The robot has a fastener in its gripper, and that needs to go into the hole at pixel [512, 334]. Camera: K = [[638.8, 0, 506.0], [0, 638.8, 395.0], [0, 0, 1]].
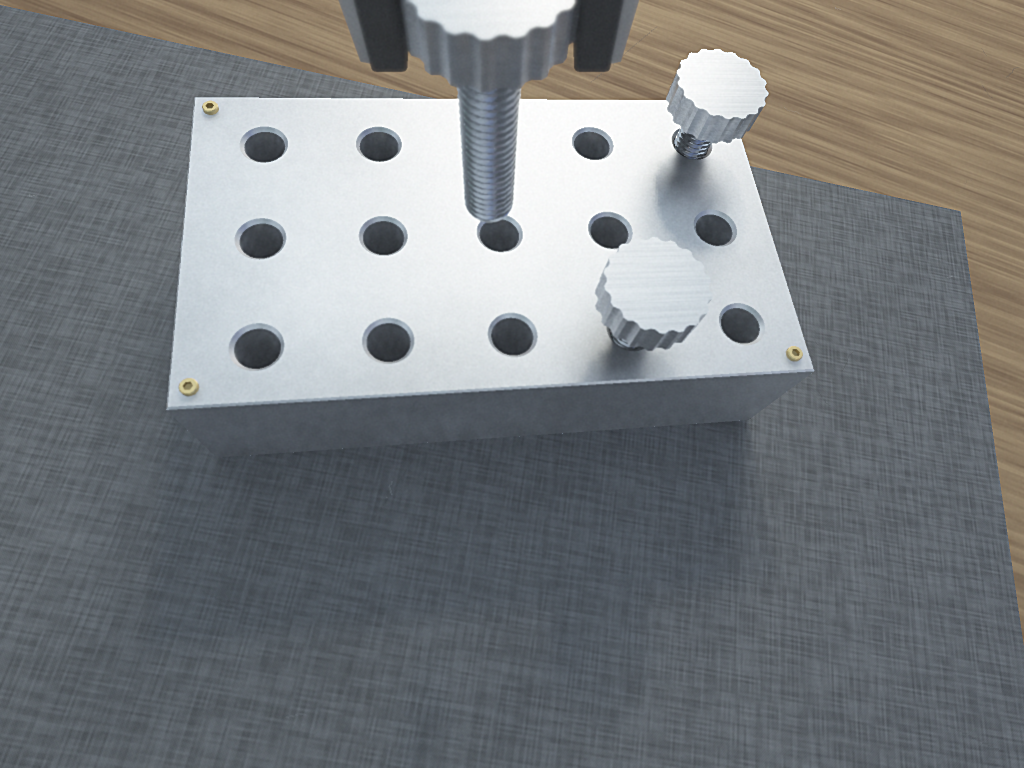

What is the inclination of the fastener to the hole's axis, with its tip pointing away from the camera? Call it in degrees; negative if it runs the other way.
+5

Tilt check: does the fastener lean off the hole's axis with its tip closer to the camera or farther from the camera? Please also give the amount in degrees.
5° farther

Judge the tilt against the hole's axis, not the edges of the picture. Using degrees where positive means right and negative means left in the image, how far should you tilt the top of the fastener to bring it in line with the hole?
4°

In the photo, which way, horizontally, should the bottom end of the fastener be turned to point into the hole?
Left

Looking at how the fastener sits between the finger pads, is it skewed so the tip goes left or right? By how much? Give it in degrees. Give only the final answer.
2° left

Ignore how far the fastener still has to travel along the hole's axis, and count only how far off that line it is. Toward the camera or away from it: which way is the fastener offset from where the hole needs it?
Away

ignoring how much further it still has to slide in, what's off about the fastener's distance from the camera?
it's too far

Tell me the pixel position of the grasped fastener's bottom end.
[489, 202]

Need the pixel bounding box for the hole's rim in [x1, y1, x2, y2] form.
[491, 315, 533, 353]

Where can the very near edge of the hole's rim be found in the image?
[509, 353]

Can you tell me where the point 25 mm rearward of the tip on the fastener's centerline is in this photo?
[489, 127]

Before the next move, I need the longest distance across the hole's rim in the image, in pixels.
43

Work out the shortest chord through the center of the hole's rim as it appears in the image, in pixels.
38

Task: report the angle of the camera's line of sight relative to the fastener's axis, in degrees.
35

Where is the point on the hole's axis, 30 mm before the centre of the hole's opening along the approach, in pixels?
[527, 277]

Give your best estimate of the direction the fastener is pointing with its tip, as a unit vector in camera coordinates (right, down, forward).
[-0.03, 0.31, 0.95]

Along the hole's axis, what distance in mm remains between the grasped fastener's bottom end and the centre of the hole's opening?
38 mm

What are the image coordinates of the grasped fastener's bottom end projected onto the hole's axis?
[532, 258]

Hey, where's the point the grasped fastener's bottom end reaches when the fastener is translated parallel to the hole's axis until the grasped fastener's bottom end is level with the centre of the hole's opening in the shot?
[477, 287]

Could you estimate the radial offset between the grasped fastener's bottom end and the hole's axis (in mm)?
18
